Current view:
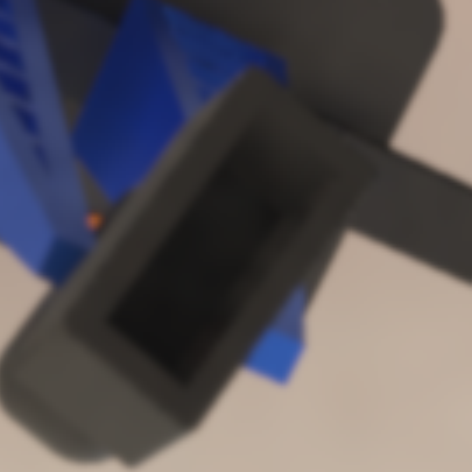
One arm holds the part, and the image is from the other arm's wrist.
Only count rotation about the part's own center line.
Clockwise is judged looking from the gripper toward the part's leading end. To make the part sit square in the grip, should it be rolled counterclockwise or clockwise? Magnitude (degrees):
17 deg clockwise
